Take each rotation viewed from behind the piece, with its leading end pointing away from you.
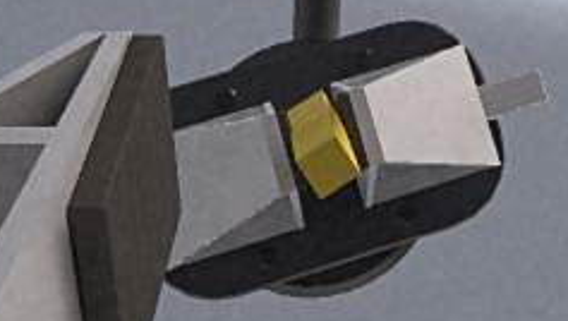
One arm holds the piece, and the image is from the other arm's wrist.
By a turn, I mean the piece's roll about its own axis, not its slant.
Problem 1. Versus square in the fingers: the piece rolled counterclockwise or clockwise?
Clockwise
